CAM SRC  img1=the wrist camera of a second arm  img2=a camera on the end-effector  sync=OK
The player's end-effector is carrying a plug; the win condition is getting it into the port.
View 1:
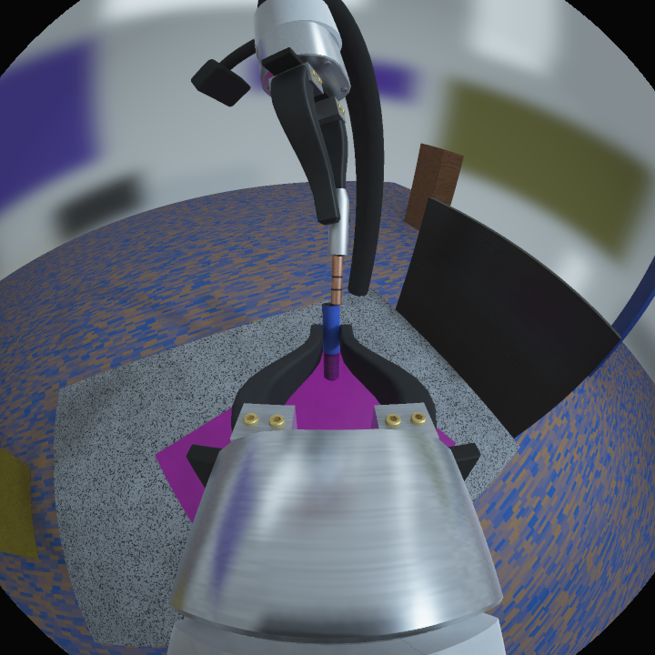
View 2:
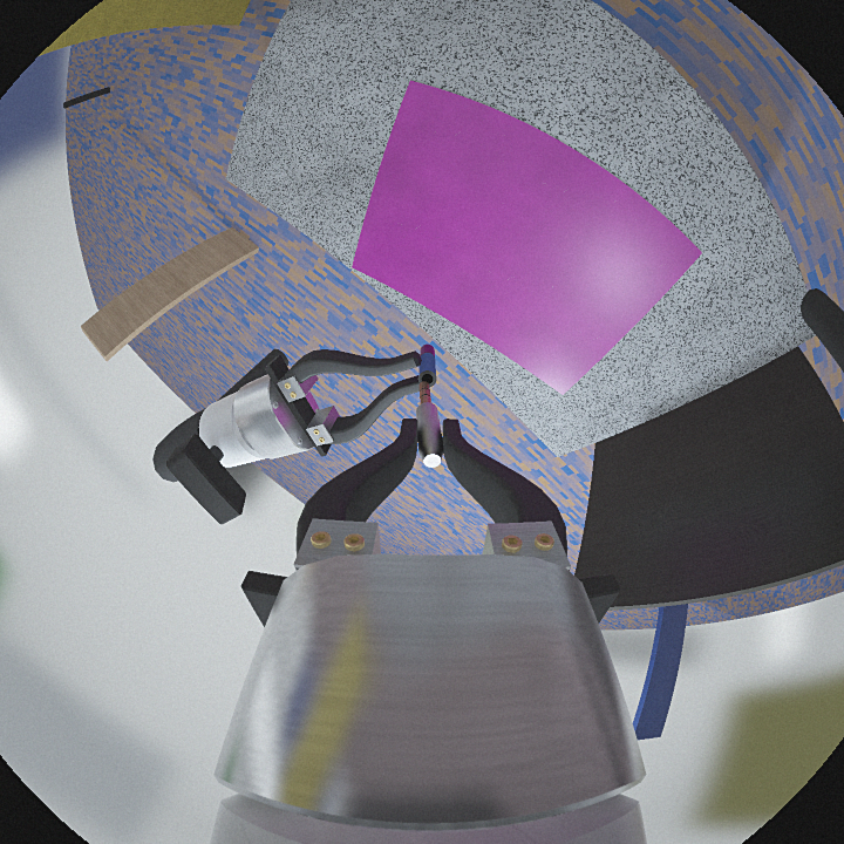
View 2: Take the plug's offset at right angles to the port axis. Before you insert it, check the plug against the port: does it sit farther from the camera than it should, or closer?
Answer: Farther
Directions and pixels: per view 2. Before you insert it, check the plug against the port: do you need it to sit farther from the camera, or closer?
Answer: Closer
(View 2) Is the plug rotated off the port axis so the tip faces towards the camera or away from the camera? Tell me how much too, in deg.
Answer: 2 deg towards
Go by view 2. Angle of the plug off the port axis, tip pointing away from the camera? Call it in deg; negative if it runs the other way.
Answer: -2
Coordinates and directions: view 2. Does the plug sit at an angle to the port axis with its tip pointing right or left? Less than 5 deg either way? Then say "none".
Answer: none
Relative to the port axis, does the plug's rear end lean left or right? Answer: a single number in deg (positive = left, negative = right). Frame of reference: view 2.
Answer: -4
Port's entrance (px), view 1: (330, 304)
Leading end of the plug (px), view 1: (336, 305)
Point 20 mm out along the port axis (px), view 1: (330, 271)
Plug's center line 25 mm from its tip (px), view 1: (337, 263)
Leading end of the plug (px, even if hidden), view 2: (424, 385)
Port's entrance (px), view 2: (427, 379)
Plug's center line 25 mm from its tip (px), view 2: (426, 406)
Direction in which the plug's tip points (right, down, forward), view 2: [-0.03, -0.58, 0.82]
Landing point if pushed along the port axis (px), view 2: (424, 385)
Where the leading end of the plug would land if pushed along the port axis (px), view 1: (336, 305)
